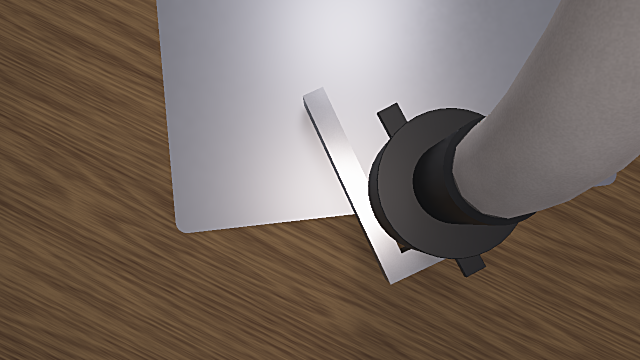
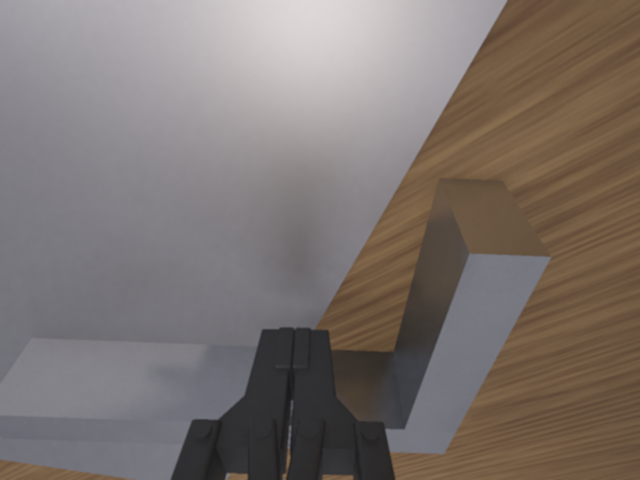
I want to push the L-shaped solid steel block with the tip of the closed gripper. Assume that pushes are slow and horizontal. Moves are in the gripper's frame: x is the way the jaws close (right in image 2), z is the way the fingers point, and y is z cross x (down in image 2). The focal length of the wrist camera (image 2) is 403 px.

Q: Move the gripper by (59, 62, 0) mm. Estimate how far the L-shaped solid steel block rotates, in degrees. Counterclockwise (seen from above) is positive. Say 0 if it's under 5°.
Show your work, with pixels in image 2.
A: The push goes from (296, 344) to (441, 435).
In image 2, it goes mostly right.
The center of mass is at (292, 372). Projected to the push's height, it's at (292, 379).
The push's line passes above the center of mass.
Pushing right, above the center of mass, turns it clockwise.
Answer: -18

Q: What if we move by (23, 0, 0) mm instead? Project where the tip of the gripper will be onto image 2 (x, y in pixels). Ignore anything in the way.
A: (367, 345)

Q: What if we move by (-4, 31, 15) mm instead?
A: (293, 359)

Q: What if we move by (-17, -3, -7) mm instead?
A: (240, 356)

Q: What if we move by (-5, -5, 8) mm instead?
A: (280, 315)
